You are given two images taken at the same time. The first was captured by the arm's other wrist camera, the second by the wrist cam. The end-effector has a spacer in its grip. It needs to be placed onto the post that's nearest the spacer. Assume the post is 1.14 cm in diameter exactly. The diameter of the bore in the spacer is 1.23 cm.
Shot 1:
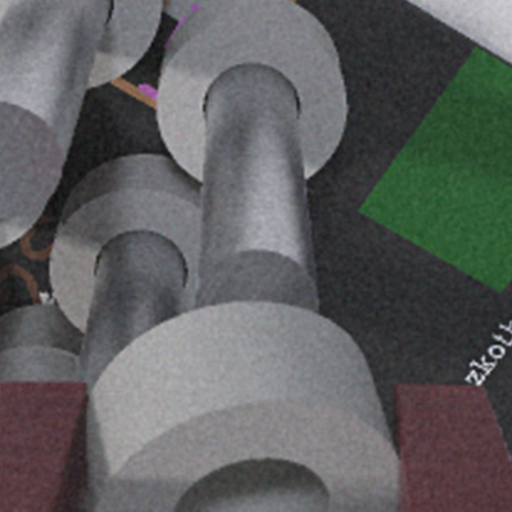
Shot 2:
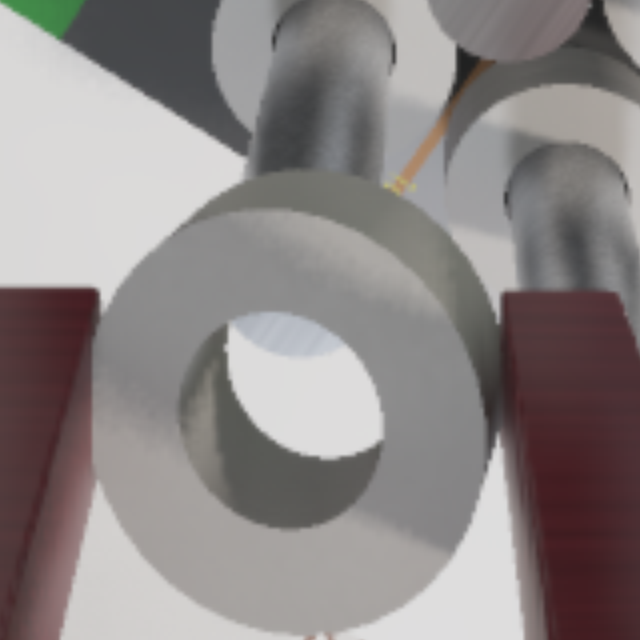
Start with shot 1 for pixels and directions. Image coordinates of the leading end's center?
(229, 408)
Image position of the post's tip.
(257, 304)
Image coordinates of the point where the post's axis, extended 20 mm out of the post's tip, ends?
(261, 453)
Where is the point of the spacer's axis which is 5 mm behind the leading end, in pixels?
(239, 458)
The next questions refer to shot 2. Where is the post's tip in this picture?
(296, 285)
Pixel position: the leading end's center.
(318, 358)
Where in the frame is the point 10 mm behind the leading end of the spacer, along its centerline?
(278, 420)
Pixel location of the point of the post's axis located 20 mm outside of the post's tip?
(267, 462)
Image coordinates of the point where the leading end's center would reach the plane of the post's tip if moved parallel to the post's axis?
(330, 261)
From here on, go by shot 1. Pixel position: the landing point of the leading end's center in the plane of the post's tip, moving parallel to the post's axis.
(230, 323)
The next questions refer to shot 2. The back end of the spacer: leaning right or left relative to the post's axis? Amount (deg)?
11 deg left
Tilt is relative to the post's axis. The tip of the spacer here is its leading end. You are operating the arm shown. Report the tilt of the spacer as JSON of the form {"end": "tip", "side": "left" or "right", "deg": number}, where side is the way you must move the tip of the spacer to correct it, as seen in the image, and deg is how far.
{"end": "tip", "side": "left", "deg": 11}
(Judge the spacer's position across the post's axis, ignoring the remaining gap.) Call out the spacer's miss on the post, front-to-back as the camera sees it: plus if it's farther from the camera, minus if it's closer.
-2.2 mm
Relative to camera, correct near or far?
Far
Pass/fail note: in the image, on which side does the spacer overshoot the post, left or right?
Right
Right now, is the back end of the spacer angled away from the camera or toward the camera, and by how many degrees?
Toward the camera, 11 degrees
